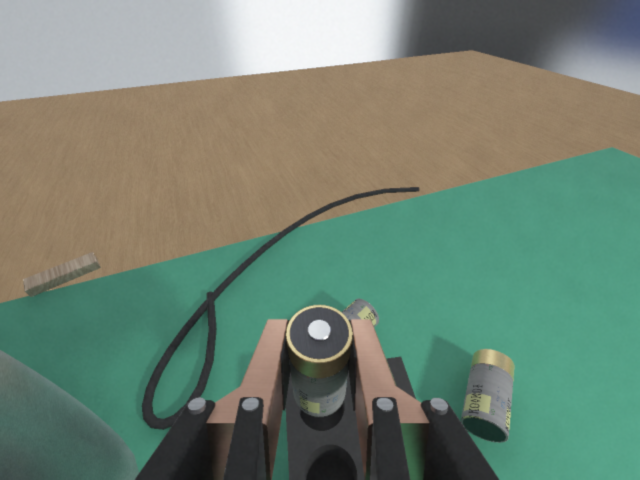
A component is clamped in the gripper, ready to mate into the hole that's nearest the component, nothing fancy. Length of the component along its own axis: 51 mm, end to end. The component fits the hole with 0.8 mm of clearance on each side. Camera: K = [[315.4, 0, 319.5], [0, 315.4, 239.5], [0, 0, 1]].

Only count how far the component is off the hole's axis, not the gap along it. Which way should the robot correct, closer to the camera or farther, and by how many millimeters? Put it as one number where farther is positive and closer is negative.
+8 mm
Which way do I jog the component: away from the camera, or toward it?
away
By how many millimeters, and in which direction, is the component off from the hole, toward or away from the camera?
8 mm toward the camera
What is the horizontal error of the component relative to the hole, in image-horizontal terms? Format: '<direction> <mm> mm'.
left 1 mm
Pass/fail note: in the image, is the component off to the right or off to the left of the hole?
Off to the left
